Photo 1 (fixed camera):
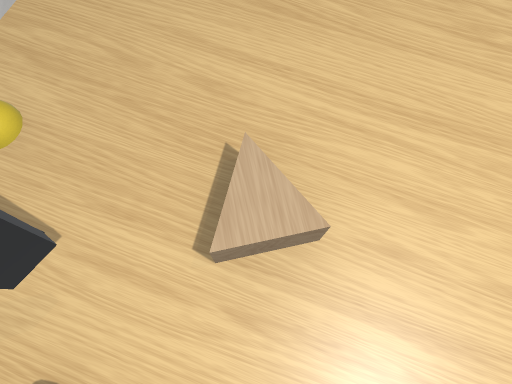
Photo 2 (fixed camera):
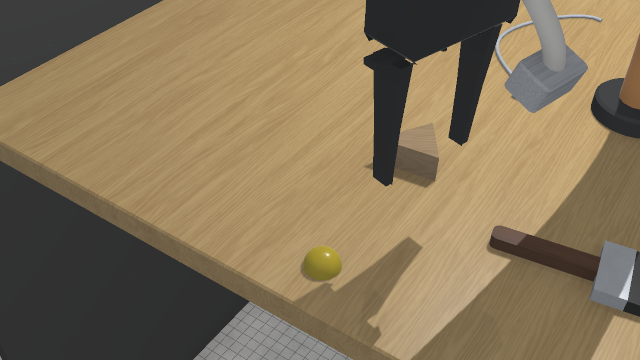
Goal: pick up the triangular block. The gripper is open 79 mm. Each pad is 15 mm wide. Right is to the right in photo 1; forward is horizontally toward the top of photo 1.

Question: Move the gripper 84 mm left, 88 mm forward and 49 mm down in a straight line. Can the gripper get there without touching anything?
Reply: Yes
